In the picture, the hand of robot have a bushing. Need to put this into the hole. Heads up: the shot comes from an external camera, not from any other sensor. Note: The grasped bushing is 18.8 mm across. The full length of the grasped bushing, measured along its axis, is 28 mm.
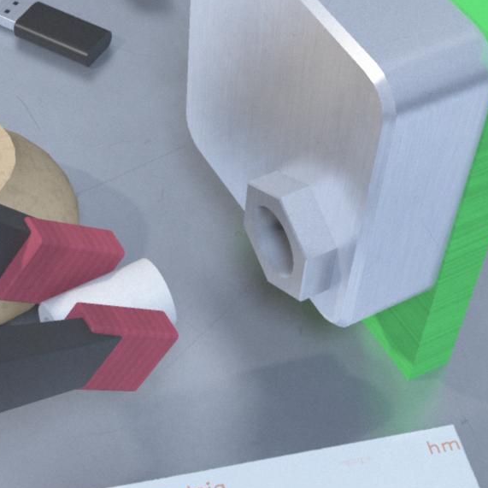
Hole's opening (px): [273, 241]
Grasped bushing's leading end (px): [157, 293]
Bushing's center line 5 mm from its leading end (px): [139, 301]
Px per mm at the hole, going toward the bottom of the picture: 4.0
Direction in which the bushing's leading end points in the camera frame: [0.87, -0.39, 0.32]
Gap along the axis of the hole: 32.9 mm
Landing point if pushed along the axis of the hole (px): [272, 246]
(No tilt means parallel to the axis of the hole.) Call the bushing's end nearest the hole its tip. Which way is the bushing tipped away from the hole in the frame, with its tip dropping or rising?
rising
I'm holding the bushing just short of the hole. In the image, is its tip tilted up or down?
Up
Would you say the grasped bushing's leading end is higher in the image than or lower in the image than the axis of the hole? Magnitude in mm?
Lower, 1.0 mm
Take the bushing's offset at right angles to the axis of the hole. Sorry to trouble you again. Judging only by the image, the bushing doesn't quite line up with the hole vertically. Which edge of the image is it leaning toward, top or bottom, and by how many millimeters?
Bottom, 1.0 mm
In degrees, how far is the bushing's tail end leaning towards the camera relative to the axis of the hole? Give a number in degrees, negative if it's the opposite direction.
1
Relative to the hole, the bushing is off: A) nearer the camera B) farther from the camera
B
